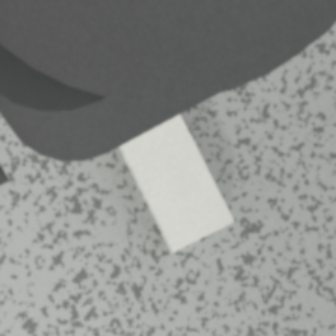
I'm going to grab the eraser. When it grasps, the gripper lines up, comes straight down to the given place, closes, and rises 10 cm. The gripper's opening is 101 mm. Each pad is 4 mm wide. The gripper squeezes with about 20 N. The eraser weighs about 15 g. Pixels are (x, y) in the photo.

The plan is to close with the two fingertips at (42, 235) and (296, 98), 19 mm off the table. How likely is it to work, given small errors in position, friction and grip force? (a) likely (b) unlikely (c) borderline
b
